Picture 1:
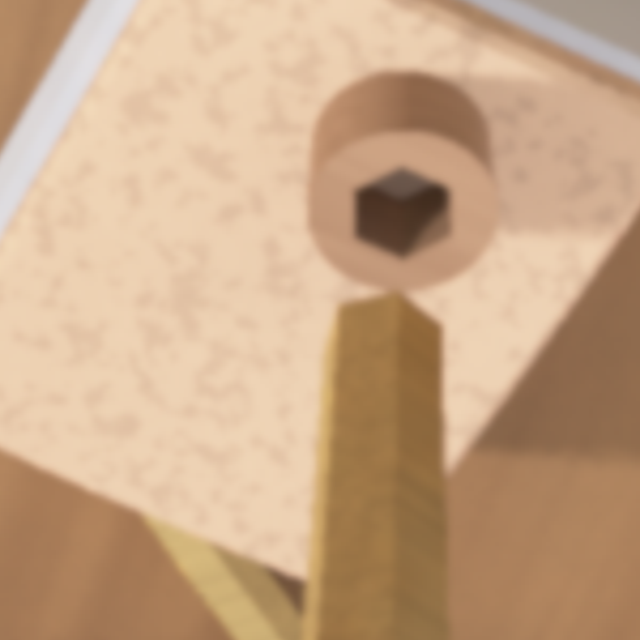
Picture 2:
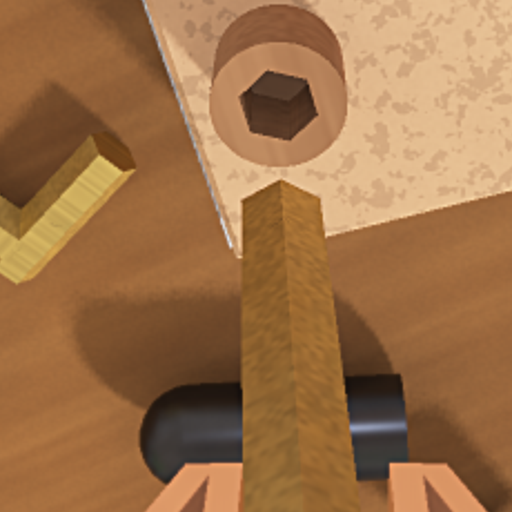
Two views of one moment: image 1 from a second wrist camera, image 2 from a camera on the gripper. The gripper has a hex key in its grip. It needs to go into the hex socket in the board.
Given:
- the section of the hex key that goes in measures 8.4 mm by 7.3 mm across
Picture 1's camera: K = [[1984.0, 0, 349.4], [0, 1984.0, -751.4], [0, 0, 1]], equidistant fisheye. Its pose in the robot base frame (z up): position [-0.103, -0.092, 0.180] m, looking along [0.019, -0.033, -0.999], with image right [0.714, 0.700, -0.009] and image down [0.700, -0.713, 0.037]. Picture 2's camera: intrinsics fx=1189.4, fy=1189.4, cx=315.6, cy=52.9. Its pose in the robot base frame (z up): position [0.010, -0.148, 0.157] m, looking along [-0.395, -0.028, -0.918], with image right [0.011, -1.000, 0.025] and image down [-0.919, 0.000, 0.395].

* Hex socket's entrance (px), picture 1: [402, 213]
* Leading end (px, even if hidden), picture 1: [383, 333]
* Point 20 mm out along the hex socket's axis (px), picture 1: [407, 352]
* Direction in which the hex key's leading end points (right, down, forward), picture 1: [0.03, -0.07, 1.00]
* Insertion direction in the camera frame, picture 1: [0.01, -0.04, 1.00]
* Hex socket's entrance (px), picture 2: [278, 106]
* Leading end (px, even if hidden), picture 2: [280, 216]
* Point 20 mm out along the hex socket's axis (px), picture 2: [277, 200]
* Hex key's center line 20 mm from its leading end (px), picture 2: [289, 348]
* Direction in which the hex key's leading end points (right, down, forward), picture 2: [-0.06, -0.39, 0.92]
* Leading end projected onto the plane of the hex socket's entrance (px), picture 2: [281, 123]
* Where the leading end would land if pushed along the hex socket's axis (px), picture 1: [381, 200]

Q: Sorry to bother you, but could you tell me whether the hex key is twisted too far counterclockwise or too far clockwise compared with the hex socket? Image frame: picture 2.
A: Clockwise

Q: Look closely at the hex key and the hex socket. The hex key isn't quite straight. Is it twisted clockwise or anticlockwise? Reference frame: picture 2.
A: clockwise

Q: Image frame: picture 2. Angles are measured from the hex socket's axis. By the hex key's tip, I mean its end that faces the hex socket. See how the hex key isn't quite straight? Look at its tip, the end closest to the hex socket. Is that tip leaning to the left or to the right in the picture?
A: Left

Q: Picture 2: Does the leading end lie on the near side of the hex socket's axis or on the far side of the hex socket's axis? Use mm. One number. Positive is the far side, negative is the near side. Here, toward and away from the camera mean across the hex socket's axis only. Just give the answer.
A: 2

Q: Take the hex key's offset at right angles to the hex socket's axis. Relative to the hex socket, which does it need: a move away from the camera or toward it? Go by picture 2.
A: toward

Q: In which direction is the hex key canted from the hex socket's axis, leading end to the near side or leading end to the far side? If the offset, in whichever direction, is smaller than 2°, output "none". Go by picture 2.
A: none

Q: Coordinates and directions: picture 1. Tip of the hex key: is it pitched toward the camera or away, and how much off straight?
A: Toward, 2°

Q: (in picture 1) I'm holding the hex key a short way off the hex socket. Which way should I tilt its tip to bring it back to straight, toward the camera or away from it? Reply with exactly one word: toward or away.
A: away
